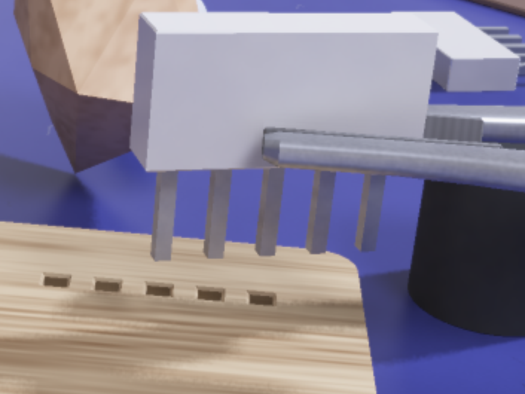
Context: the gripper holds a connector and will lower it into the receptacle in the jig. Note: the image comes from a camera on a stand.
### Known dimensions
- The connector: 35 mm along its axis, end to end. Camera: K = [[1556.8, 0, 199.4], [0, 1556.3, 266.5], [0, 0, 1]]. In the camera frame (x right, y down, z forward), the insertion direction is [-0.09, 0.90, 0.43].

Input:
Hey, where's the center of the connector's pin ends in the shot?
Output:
(264, 252)
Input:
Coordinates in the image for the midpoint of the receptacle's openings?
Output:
(158, 289)
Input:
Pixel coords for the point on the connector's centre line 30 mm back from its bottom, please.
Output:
(286, 57)
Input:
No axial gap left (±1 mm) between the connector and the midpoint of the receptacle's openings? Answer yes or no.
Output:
no
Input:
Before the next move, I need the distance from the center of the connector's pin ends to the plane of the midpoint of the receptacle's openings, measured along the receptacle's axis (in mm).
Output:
11 mm
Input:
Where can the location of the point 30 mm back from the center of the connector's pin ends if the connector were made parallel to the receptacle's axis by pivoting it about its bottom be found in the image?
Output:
(286, 58)
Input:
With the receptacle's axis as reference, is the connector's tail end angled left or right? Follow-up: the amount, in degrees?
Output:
left, 0.1°
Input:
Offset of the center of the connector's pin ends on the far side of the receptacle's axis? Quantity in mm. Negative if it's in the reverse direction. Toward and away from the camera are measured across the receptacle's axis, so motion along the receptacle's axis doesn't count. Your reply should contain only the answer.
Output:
-7
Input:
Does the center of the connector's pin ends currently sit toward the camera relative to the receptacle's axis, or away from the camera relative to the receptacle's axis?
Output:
toward
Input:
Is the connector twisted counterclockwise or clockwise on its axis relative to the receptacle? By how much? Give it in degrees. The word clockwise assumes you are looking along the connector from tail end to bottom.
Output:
counterclockwise, 18.1°
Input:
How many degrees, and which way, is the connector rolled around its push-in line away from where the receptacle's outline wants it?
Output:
18.1° counterclockwise.
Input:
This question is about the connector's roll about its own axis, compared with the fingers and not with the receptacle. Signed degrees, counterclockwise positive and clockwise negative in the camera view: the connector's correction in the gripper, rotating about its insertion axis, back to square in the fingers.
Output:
-18.2°
